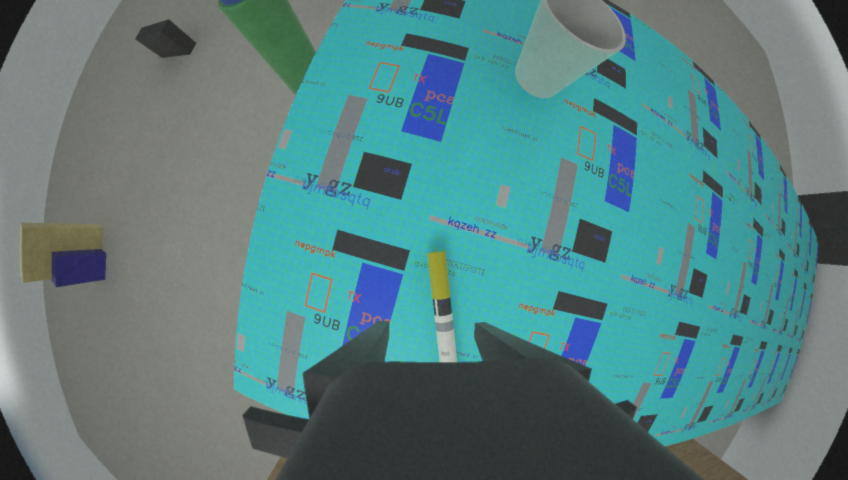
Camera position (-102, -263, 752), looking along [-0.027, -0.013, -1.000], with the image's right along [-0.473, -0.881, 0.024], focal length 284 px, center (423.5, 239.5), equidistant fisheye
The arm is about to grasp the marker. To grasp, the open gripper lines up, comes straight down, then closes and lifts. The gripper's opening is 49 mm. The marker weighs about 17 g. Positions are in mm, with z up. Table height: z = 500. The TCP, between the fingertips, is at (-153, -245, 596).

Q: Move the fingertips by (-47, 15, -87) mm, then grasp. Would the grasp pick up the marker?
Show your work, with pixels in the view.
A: Open fingertips: (409, 348) and (463, 348)
Their height above the table: 9 mm
Way in: clear.
The fingers overlap it by 7 mm from their tips.
Width at the pads: 15 mm
Once gripped, the pads press on it about 5° from head-on.
Weight: about 17 g
Center of mass: (444, 328), 20 mm horizontally from the middle of where it's gripped
The pads can hold that.
Answer: Yes.

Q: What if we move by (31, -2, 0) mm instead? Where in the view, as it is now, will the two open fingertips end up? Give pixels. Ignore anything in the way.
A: (365, 279) and (453, 282)

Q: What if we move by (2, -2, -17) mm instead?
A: (393, 315) and (470, 317)
